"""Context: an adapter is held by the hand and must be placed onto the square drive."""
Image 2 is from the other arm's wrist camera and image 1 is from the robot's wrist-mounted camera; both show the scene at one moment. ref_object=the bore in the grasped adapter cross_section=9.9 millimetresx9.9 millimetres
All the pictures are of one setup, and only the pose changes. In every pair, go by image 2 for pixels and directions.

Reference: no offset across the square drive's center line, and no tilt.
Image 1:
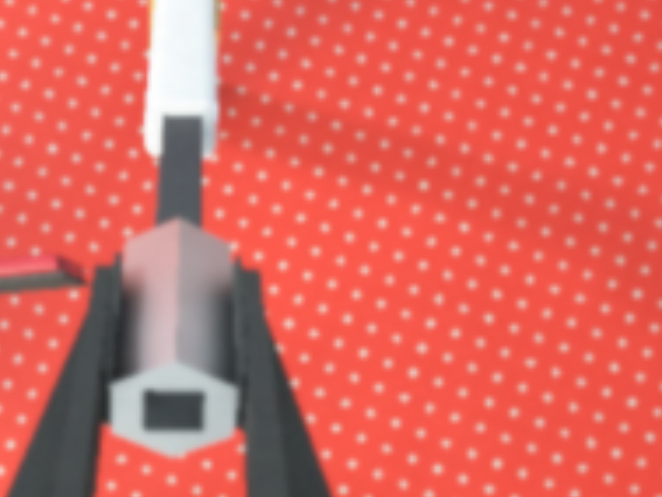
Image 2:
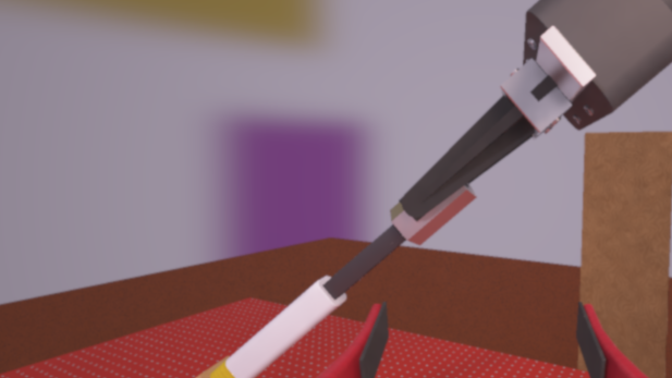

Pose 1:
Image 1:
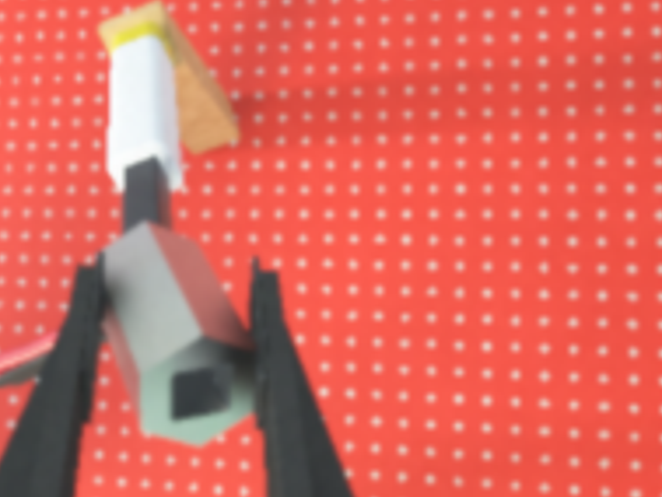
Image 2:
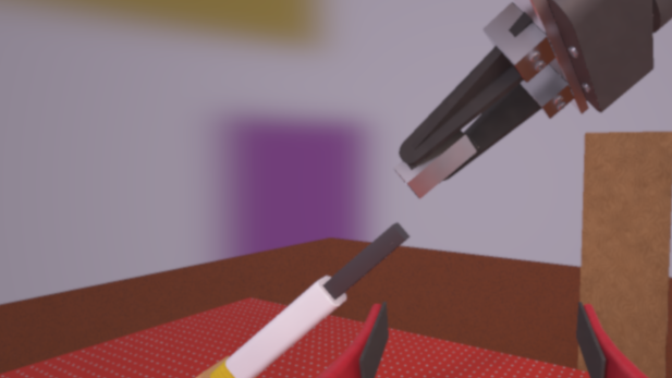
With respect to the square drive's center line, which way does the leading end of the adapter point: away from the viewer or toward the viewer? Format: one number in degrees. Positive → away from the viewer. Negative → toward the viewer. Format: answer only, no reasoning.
-14
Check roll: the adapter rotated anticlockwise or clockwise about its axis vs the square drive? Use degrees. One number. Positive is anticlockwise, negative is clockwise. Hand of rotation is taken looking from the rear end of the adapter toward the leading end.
-24
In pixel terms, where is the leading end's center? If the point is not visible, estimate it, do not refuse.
[406, 184]
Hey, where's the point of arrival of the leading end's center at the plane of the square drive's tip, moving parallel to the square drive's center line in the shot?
[383, 204]

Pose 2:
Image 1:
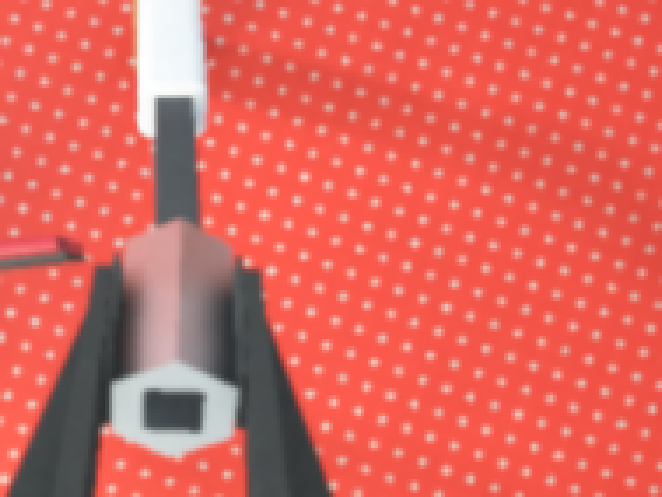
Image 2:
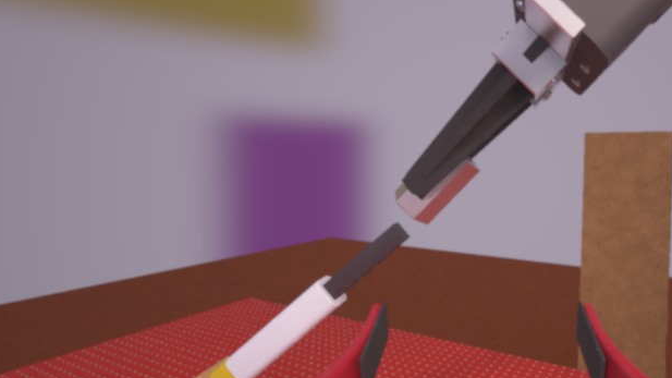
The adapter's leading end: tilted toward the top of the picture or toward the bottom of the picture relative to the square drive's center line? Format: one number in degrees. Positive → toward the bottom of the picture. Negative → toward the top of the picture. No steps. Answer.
5
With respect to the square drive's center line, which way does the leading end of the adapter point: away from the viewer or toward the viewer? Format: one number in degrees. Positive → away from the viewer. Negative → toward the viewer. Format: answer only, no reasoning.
2
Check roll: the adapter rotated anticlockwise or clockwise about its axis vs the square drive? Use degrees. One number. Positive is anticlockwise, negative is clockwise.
-2
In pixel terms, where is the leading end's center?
[410, 208]
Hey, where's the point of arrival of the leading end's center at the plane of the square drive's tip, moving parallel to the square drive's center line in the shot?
[394, 222]

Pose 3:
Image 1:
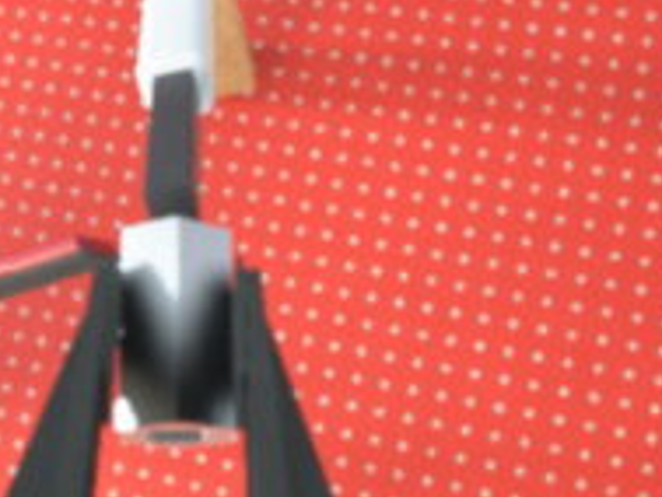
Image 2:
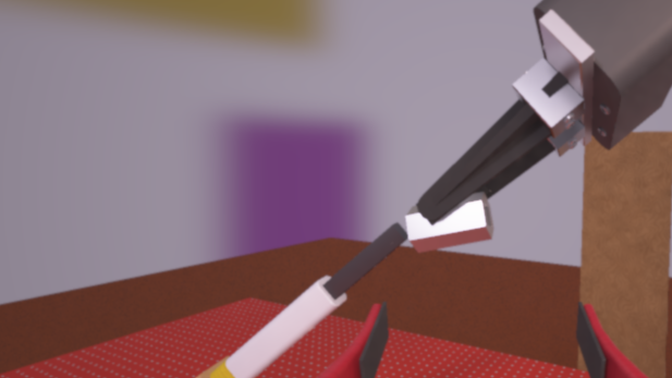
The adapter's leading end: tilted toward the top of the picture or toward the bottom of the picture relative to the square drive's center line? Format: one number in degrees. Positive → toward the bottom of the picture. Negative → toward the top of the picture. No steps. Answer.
-28
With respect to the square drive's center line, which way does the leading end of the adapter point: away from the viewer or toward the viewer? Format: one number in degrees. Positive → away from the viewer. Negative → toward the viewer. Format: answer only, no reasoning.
8
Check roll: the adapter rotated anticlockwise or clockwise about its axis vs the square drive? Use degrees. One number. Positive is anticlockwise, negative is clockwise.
-15
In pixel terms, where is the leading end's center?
[414, 229]
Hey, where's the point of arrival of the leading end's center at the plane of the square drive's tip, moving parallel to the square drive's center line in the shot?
[406, 236]

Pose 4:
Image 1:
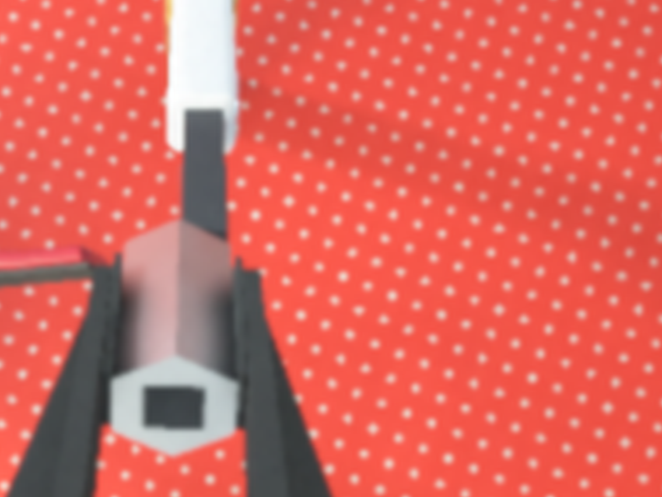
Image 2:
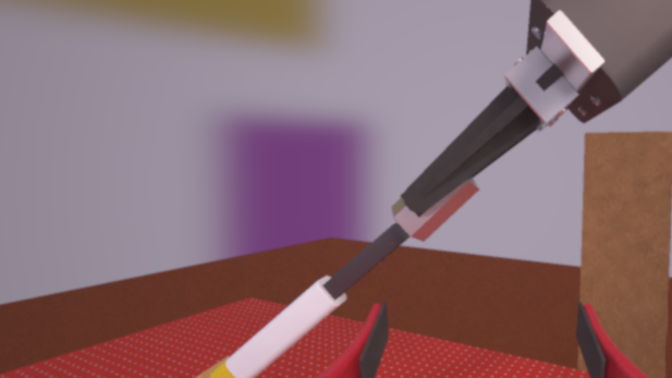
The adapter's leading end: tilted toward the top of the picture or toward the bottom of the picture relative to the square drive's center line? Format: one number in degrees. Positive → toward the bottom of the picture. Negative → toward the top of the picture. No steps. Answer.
3
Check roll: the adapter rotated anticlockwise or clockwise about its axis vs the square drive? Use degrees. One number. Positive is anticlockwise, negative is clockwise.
0
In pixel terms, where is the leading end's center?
[407, 224]
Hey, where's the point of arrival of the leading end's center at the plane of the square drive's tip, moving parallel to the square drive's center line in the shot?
[398, 232]
